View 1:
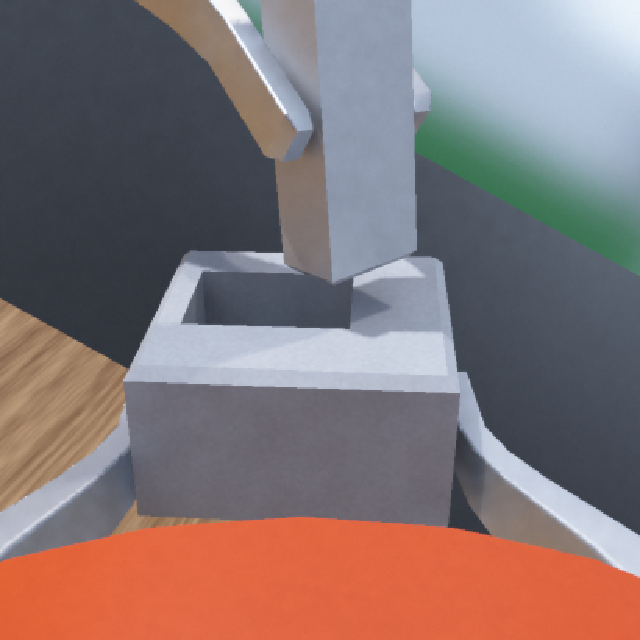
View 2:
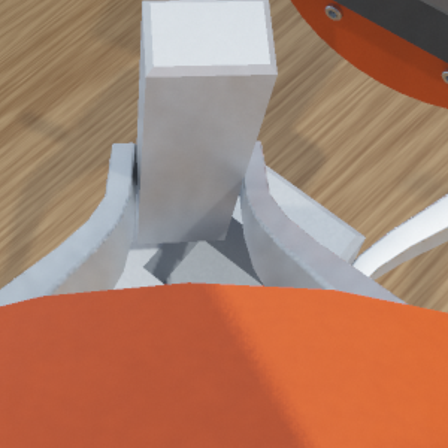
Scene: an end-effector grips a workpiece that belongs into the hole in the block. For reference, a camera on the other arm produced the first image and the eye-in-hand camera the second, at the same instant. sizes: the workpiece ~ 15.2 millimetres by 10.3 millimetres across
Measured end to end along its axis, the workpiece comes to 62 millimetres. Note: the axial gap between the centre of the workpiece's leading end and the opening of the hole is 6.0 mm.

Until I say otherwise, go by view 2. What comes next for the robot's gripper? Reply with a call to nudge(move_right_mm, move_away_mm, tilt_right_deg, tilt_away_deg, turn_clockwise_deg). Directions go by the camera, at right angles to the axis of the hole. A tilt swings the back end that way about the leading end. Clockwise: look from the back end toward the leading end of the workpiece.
nudge(8.9, -6.8, -3, 4, 43)
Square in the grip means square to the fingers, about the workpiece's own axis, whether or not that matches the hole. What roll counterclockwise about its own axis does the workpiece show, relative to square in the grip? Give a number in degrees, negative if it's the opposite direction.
3
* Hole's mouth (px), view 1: (271, 298)
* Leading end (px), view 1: (350, 263)
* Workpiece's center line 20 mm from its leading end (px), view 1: (342, 116)
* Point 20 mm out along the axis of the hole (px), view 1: (268, 159)
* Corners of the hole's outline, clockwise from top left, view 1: (202, 270), (353, 275), (349, 329), (180, 323)
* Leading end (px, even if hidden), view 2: (179, 215)
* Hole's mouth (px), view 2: (224, 269)
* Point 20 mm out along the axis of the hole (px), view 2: (231, 224)
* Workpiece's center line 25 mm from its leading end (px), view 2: (188, 159)
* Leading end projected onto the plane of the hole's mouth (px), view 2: (178, 229)
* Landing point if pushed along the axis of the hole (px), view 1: (349, 302)
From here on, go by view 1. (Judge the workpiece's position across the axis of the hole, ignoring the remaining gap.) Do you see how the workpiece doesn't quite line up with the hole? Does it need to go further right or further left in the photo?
It needs to go further left.
